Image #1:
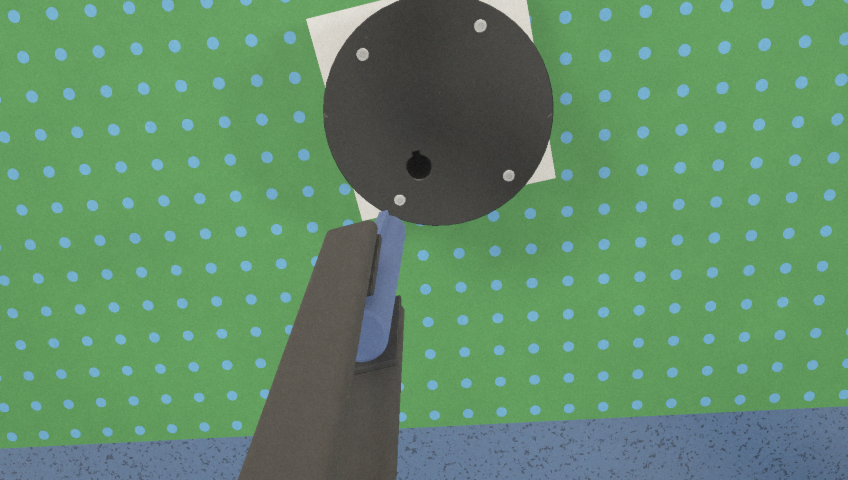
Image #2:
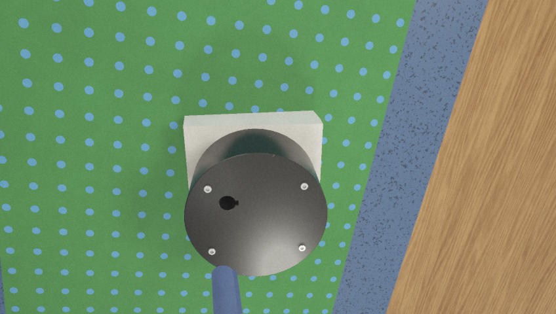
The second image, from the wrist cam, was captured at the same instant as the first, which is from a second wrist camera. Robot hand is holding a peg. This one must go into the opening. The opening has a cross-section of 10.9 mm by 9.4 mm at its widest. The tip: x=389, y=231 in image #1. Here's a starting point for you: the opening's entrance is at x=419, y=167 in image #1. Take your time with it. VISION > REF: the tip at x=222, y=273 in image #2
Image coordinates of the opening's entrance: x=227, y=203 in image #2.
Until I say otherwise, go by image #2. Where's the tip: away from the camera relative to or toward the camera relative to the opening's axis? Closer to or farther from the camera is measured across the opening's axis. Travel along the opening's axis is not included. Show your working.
Image #2: tip at x=222, y=273, opening at x=227, y=203
Image #1: tip at x=389, y=231, opening at x=419, y=167
Let g be the gap along the axis, d the offset away from image #2's camera, and s the offset to the right in image #2
s ≈ 0.1 mm
In image #2 it looks 28.8 mm out along the axis: 0.49 g + 0.87 d = 28.8
In image #1 it looks -7.4 mm across the axis (right is positive): 0.99 d - 0.16 s = -7.4
Solving: g = 72.0 mm, d = -7.5 mm
=> Toward
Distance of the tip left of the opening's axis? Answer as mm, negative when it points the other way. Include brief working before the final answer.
Tip at x=222, y=273, opening at x=227, y=203
Gap along the axis ≈ 72.1 mm
Pushed straight in, it lands at x=228, y=192
Its miss has a component of 0.2 px right
Scale that way ≈ 1.74 px/mm
Offset = 0.2 / 1.74 = 0.1 mm
=> -0.1
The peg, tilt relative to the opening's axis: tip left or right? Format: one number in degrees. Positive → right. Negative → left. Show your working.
Tip at x=222, y=273
20 mm back along its center line: x=225, y=308
If it were straight, that would be at x=219, y=308
The difference has a component of 5.8 px right
At about 2.72 px/mm, that's 5.8 / 2.72 = 2.1 mm
Its rear end leans asin(2.1 / 20) = 6° that way, so its tip points left
=> -6
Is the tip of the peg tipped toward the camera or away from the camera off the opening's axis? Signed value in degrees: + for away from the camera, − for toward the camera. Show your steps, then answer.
If it were straight, the peg would be seen about 39° from end-on
It's seen about 39° from end-on
Its rear end leans 39 - 39 = 0°
=> 0
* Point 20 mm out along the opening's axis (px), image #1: x=418, y=180
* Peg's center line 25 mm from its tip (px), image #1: x=382, y=255
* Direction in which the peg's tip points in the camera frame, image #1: [0.01, -0.24, 0.97]
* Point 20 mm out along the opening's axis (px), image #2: x=225, y=221
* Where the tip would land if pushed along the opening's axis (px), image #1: x=399, y=169
